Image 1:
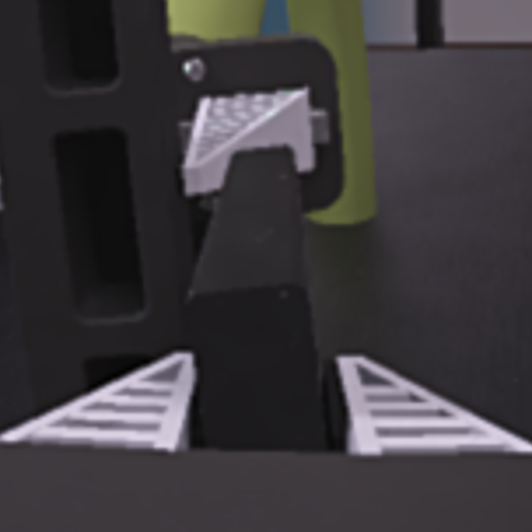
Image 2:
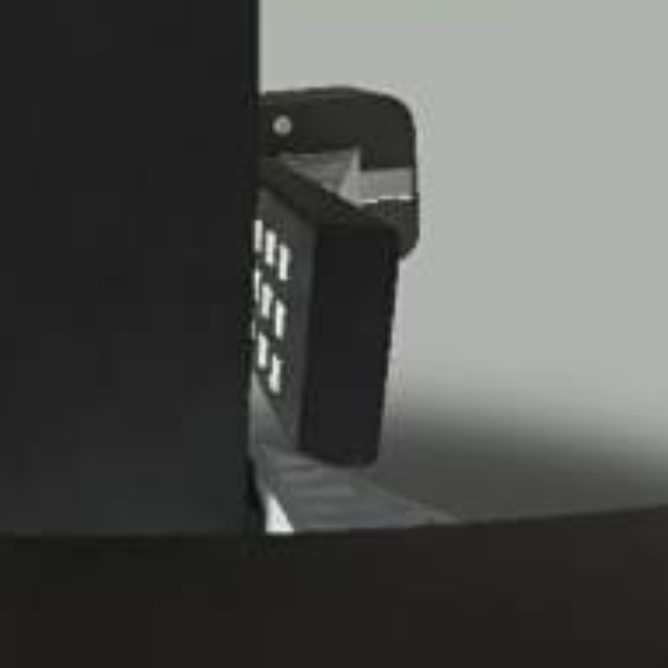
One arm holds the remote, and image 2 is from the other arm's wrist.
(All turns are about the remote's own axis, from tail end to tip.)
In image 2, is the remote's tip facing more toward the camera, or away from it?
toward

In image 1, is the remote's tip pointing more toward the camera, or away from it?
away

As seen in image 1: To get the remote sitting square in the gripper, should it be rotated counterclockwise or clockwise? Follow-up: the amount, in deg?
clockwise, 8.0°
